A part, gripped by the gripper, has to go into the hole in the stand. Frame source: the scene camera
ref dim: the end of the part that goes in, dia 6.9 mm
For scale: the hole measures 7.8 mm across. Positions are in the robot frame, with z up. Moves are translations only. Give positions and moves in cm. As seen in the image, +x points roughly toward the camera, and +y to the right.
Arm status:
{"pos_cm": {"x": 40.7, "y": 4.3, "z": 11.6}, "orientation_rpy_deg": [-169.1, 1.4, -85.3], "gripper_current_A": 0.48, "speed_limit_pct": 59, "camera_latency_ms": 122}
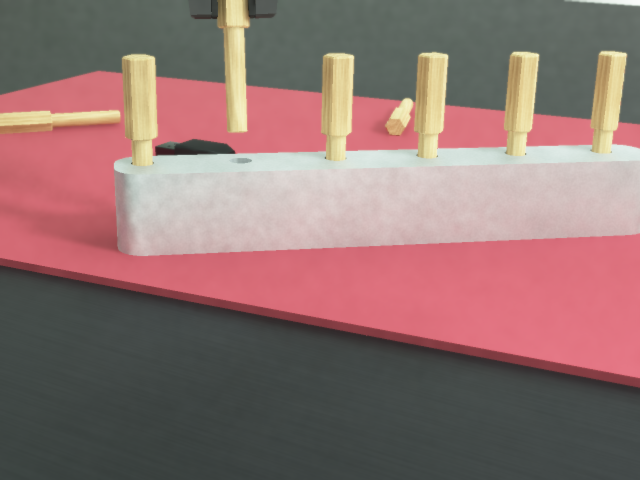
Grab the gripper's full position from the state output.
{"x": 40.7, "y": 4.3, "z": 11.6}
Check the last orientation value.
[-169.1, 1.4, -85.3]
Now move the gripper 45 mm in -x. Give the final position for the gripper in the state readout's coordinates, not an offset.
{"x": 36.2, "y": 4.3, "z": 11.6}
